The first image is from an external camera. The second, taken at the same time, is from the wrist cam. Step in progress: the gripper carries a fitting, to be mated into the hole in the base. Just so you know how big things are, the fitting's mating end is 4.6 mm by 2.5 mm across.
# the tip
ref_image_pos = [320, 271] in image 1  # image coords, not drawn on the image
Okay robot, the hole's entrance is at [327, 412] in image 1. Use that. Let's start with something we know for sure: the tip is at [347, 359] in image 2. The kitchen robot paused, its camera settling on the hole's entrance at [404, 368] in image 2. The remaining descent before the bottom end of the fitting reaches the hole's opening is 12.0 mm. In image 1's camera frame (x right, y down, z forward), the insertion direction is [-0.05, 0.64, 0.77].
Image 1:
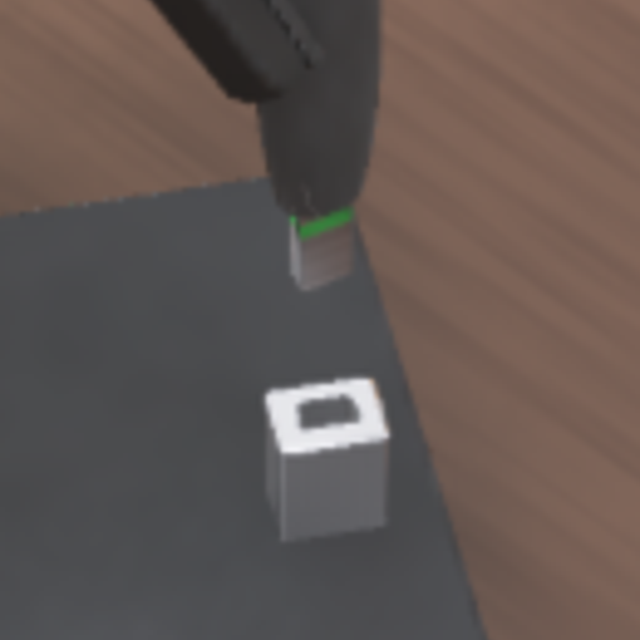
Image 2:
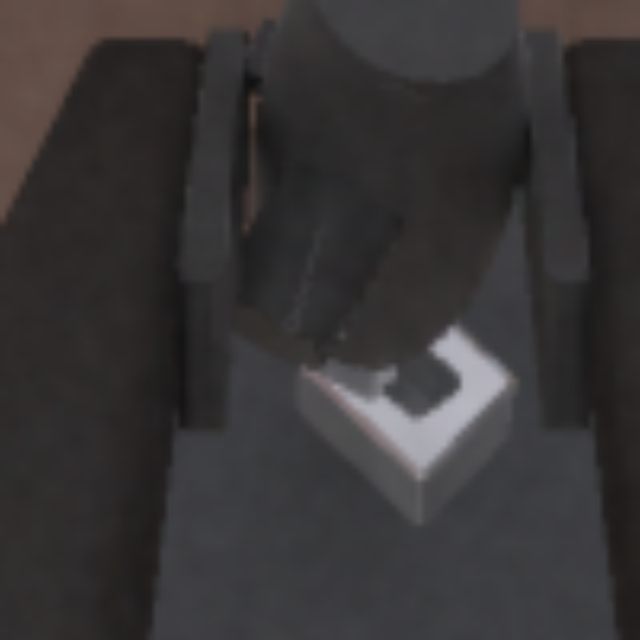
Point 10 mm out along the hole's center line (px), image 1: [329, 324]
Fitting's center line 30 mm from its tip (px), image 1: [316, 6]
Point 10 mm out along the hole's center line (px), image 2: [405, 313]
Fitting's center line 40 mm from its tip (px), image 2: [404, 50]
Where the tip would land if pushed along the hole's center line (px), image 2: [349, 422]
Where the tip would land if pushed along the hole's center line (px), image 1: [318, 378]

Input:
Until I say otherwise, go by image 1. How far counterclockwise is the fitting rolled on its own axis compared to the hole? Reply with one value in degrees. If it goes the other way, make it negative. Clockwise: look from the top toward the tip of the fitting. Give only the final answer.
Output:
15

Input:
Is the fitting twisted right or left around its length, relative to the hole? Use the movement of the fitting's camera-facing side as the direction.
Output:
Right

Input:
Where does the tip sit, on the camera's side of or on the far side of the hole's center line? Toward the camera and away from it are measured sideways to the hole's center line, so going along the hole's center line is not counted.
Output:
Far side

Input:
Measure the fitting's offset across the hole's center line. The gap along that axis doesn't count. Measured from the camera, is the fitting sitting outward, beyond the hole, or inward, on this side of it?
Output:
Outward

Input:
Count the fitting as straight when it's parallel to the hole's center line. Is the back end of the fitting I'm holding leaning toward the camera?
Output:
Yes.

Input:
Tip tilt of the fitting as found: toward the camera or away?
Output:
As found, the tip is tilted 3° away from the camera.

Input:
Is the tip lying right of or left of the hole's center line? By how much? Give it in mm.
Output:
Left, 1 mm

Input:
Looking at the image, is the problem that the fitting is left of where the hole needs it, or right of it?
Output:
It's left of it.
